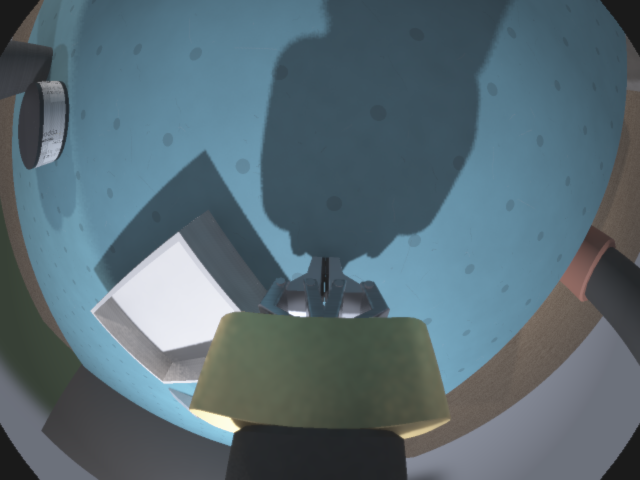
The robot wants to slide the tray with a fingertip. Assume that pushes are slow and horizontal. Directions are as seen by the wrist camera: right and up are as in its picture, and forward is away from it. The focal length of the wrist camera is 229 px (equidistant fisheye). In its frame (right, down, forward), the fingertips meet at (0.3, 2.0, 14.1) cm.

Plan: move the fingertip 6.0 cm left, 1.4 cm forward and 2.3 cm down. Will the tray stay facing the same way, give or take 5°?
Yes.

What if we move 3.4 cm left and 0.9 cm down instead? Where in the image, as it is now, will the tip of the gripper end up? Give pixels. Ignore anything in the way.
(270, 284)
